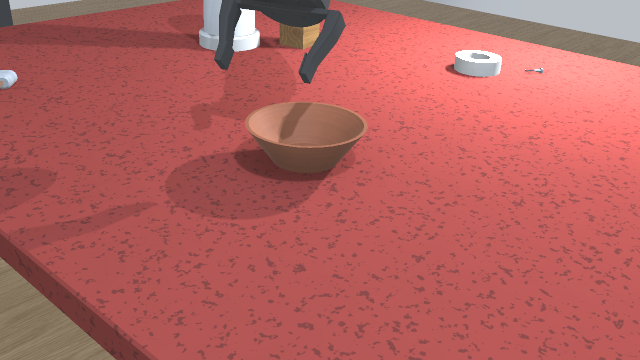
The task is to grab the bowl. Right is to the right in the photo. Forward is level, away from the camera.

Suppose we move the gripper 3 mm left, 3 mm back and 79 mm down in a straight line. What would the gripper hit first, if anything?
The bowl
